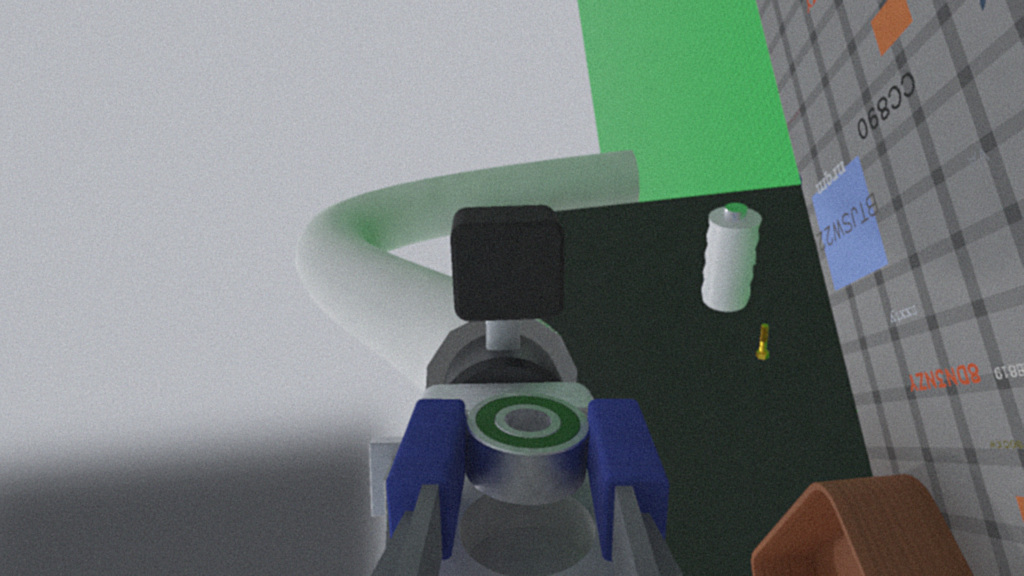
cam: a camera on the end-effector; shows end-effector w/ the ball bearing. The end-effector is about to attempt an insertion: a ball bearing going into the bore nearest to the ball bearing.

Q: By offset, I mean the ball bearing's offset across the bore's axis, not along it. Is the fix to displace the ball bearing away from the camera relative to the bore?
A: No
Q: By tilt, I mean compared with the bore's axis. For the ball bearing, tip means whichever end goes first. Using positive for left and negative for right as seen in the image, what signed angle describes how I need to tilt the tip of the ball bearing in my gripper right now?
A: -3°
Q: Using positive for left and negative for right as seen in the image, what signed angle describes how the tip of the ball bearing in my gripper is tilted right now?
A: 3°
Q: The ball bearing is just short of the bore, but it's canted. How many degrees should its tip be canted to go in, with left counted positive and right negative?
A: -3°
